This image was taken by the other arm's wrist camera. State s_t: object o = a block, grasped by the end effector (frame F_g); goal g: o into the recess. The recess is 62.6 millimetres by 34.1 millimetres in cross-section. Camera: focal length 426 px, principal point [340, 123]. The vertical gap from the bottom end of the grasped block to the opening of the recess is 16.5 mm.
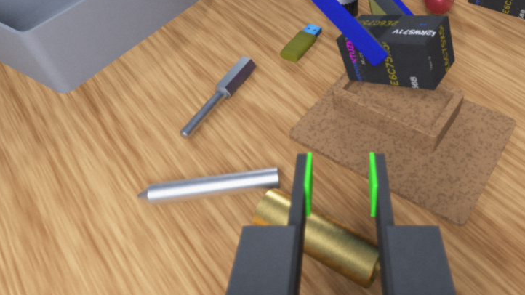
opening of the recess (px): [398, 91]
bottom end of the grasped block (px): [400, 71]
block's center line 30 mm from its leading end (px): [389, 27]
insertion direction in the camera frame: [0.02, 0.66, 0.75]
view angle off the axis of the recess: 46°
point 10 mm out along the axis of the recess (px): [399, 79]
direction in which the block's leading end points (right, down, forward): [0.28, 0.75, 0.59]
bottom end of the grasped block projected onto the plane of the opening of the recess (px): [398, 91]

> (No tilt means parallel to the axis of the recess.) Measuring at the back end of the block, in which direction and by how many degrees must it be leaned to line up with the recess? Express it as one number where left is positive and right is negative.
-17°

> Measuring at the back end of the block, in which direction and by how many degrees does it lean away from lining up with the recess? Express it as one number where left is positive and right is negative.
+17°

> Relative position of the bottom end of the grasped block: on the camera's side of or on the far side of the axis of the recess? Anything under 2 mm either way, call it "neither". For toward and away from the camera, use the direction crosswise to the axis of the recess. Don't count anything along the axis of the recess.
neither

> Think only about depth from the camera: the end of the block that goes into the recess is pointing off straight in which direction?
Toward the camera

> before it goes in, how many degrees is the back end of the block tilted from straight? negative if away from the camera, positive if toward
-8°

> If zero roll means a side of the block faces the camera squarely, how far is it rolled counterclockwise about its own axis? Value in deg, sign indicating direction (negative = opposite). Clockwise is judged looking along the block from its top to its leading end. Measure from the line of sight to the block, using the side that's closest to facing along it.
-35

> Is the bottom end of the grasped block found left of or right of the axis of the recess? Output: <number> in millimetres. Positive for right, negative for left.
+0.3
